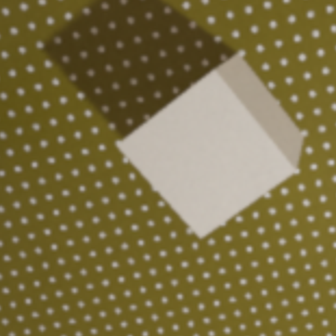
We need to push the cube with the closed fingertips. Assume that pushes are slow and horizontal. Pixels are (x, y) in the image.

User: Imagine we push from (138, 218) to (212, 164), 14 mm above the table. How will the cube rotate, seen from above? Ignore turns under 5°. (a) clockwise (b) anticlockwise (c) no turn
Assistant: b
